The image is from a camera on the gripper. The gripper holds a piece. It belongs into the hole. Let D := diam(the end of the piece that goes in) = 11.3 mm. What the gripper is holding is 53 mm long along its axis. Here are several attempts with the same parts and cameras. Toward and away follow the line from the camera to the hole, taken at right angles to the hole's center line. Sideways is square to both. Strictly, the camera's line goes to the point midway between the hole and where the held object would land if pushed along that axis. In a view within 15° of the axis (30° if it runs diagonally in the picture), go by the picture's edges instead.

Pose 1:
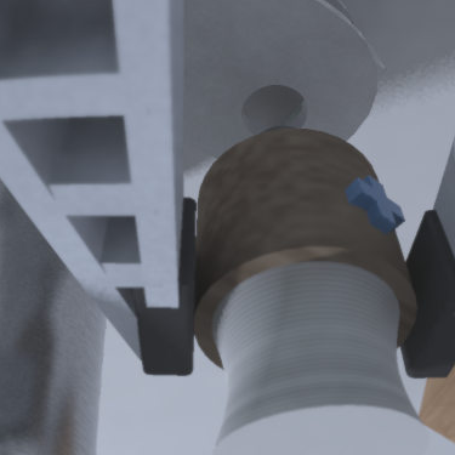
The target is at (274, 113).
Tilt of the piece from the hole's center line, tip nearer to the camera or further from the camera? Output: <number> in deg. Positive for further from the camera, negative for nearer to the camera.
2.1
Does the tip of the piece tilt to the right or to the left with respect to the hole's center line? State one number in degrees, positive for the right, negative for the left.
1.1
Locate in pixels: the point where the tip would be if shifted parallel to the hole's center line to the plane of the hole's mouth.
(276, 125)
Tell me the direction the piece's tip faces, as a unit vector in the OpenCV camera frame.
[0.01, -0.80, 0.61]

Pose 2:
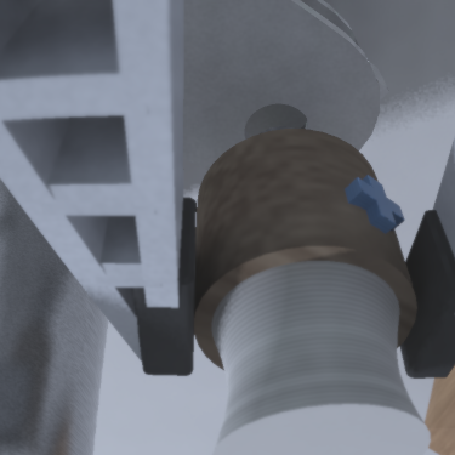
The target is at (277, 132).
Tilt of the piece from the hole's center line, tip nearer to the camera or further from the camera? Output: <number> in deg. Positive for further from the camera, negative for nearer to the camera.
0.1
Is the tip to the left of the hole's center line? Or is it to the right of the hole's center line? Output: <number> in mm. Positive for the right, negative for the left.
0.0
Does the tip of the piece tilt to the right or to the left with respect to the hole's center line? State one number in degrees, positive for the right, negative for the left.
-0.2
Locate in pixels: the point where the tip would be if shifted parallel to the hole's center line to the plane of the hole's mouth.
(277, 132)
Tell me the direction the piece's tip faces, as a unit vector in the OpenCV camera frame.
[0.00, -0.79, 0.61]

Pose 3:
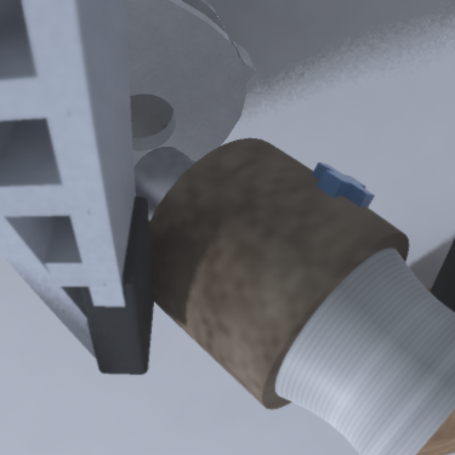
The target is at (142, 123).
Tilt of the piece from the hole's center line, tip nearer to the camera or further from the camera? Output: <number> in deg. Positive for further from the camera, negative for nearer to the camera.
-3.6
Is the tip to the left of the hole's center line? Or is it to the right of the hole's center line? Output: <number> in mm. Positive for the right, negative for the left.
0.7
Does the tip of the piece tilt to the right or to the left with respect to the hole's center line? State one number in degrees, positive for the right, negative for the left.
-32.7
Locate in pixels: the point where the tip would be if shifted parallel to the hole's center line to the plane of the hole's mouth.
(147, 128)
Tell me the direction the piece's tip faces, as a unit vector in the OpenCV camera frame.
[-0.67, -0.62, 0.42]

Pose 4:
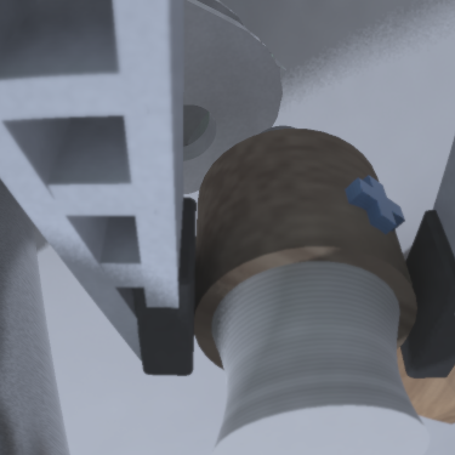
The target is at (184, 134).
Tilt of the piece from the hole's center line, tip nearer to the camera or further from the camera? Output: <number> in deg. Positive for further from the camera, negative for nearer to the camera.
8.4
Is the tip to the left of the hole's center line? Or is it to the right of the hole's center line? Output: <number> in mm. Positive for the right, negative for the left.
12.6
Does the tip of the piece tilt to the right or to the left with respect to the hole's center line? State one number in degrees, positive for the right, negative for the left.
14.7
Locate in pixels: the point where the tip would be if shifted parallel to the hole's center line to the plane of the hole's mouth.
(262, 125)
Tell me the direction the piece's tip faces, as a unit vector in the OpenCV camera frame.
[0.01, -0.80, 0.61]

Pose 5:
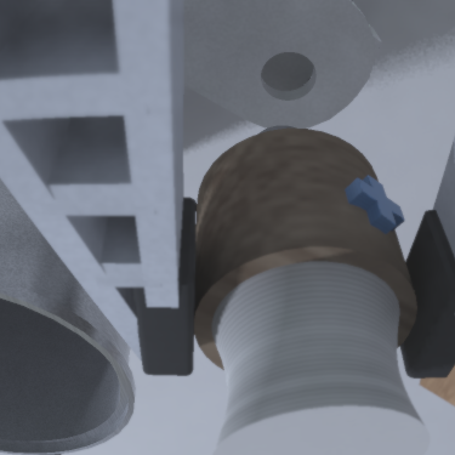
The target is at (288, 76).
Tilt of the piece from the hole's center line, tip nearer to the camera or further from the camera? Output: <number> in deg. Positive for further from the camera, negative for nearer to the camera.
-0.2
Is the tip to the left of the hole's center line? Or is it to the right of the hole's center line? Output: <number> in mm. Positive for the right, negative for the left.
-4.2
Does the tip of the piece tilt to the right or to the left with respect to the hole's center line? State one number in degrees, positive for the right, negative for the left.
-0.2
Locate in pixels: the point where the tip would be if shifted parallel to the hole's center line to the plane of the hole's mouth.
(267, 76)
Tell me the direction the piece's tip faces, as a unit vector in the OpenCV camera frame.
[0.00, -0.80, 0.60]

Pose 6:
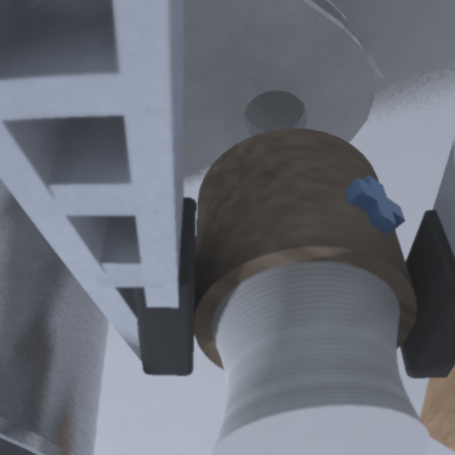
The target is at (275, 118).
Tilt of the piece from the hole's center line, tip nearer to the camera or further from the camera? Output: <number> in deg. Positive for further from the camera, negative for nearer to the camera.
0.0
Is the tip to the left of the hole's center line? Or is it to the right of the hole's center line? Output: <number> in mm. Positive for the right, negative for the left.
0.0
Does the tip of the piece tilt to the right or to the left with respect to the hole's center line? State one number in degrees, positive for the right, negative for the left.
0.0
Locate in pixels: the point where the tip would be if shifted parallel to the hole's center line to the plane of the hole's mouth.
(275, 118)
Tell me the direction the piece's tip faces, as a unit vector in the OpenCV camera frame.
[0.01, -0.80, 0.61]

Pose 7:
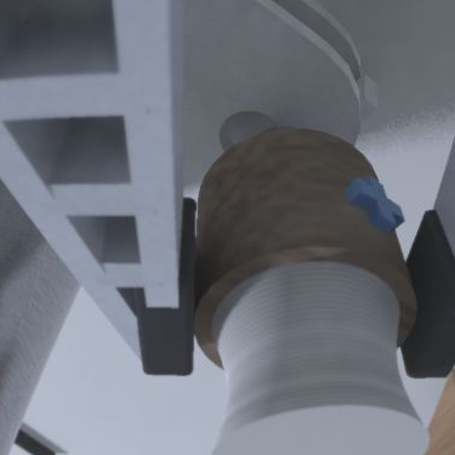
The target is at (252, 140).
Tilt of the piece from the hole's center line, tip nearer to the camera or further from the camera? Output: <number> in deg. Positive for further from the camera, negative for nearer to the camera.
2.4
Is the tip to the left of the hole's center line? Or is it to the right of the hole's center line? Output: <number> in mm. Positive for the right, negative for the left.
5.3
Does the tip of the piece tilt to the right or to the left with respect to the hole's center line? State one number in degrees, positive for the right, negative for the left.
-12.2
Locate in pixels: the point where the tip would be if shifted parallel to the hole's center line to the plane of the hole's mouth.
(283, 143)
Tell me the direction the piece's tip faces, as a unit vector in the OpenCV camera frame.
[0.01, -0.80, 0.61]
